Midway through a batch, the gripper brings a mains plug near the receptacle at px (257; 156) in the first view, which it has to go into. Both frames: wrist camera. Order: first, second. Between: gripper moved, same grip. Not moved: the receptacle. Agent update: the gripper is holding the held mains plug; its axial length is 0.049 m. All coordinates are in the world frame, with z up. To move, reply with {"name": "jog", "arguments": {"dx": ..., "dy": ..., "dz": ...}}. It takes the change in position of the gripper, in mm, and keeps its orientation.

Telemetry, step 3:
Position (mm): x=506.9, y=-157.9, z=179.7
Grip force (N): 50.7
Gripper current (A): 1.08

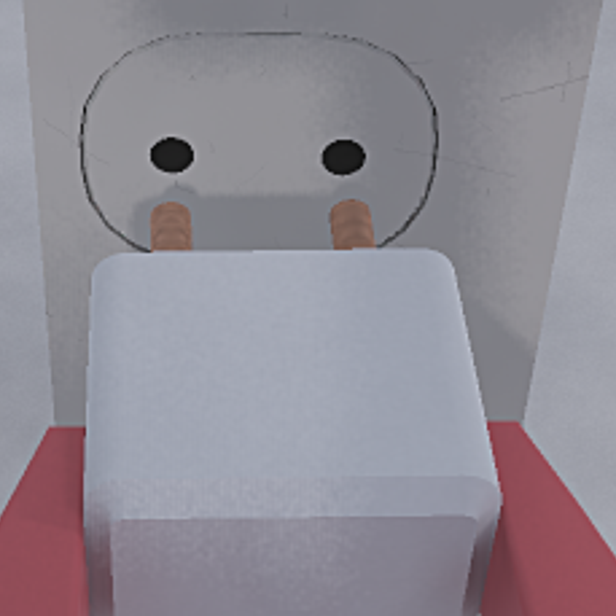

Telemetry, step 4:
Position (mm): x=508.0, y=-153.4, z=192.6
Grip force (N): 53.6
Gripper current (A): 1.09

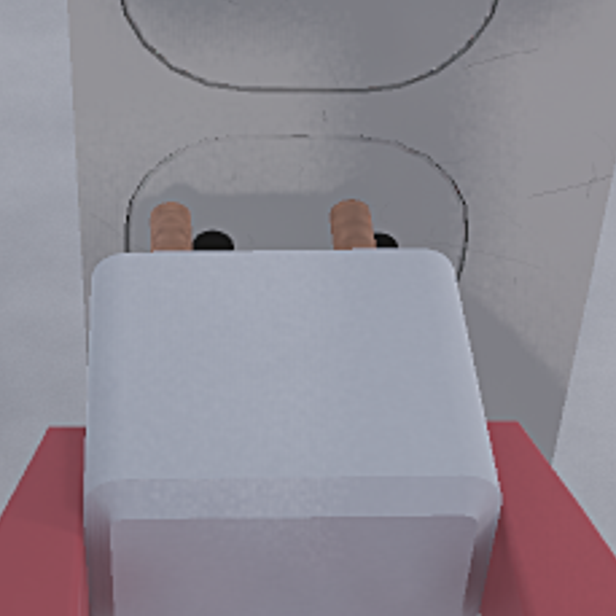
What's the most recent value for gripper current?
1.09 A
